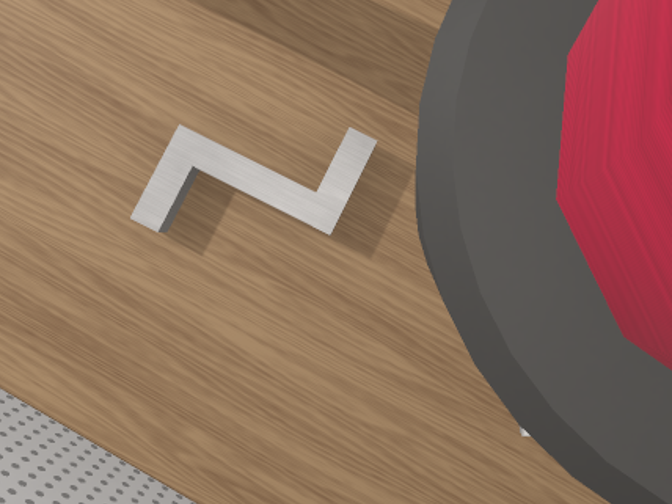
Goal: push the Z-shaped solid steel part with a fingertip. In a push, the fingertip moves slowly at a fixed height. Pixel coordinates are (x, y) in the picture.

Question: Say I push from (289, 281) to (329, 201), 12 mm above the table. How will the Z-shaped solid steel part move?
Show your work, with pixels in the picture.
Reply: In the picture, it goes mostly up.
The center of mass is at (256, 180).
The push's line passes right of the center of mass.
Pushing up, right of the center of mass, turns it counterclockwise.
Answer: It slides, and turns counterclockwise by about 15° (seen from above).
